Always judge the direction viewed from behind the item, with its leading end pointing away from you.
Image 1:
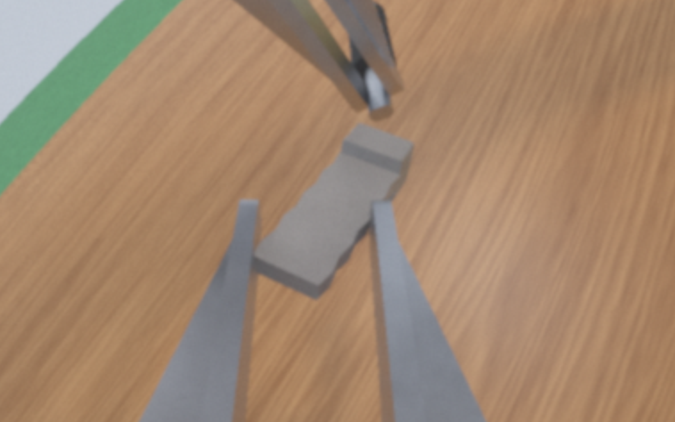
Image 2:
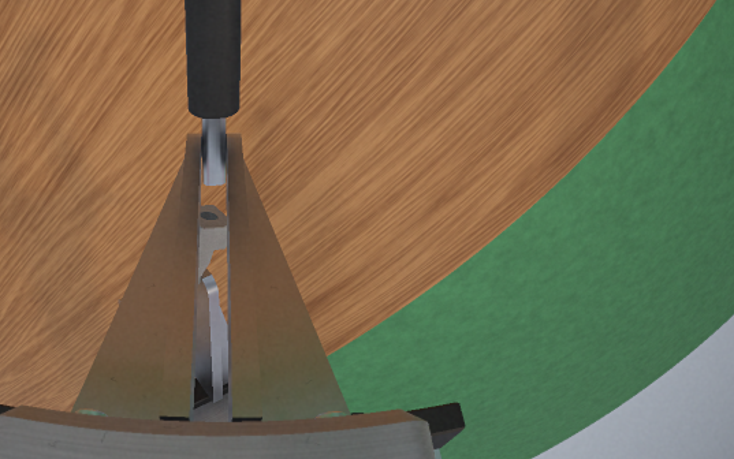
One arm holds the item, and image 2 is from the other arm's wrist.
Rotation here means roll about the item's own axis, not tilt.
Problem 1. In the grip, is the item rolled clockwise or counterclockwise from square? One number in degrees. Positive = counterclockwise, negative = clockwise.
-6
